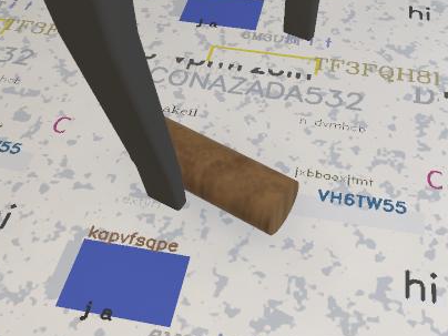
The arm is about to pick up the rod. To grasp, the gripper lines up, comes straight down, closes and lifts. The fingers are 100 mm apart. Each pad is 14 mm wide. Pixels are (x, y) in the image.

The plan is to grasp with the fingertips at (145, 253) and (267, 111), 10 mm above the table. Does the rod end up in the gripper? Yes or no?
Yes
